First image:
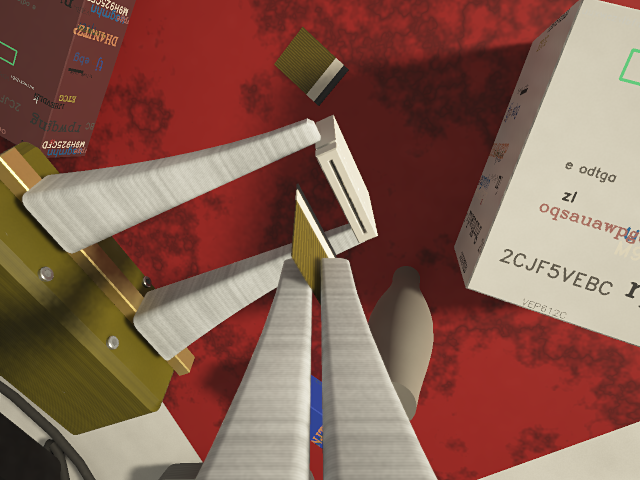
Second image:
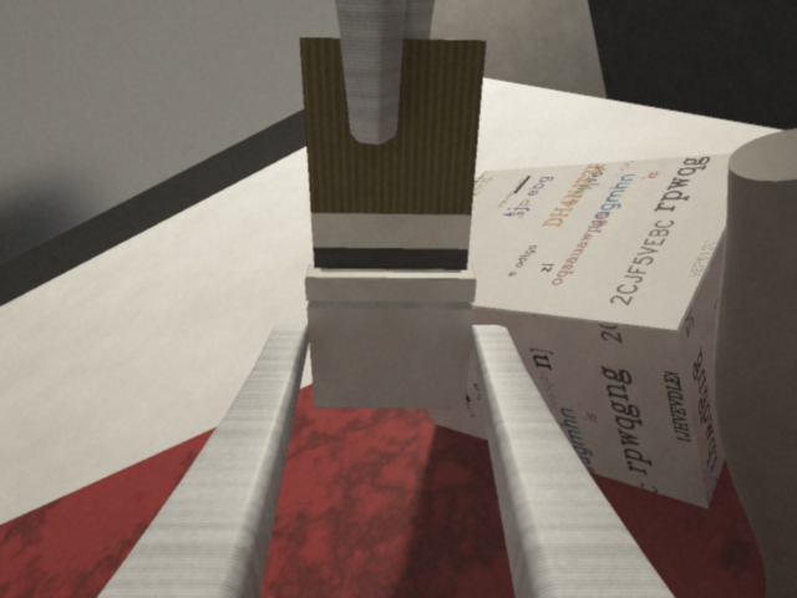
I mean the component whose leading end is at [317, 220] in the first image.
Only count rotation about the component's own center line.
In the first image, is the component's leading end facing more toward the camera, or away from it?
away

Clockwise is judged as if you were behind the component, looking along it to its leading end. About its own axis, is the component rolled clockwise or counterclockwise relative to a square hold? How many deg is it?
25 deg counterclockwise
